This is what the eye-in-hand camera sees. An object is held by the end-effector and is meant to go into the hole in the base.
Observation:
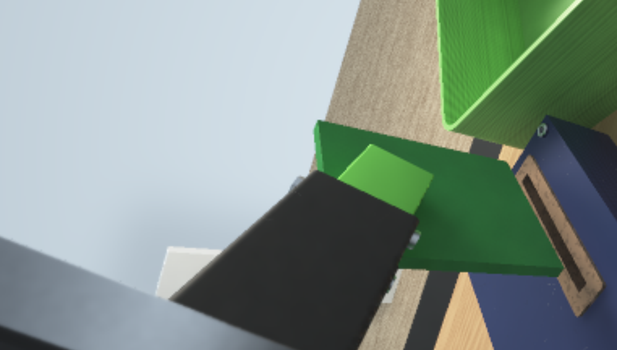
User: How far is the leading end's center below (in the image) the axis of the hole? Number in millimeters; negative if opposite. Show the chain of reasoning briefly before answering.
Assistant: Leading end at (530, 213), hole at (550, 227)
Gap along the axis ≈ 11.0 mm
Pushed straight in, it lands at (551, 216)
Its miss has a component of 10.3 px up in the image
Scale that way ≈ 2.47 px/mm
Offset = 10.3 / 2.47 = 4.2 mm
So: -4.2
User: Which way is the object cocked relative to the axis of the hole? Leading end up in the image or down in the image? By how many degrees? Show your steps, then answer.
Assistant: Leading end at (530, 213)
30 mm back along its center line: (462, 203)
If it were straight, that would be at (463, 202)
The difference has a component of 0.9 px down in the image
At about 2.81 px/mm, that's 0.9 / 2.81 = 0.3 mm
Its tail end leans asin(0.3 / 30) = 1° that way, so its leading end points up in the image
So: 1 deg up
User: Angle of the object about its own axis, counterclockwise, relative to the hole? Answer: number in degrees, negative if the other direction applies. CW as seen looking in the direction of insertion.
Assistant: 2
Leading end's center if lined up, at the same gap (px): (528, 223)
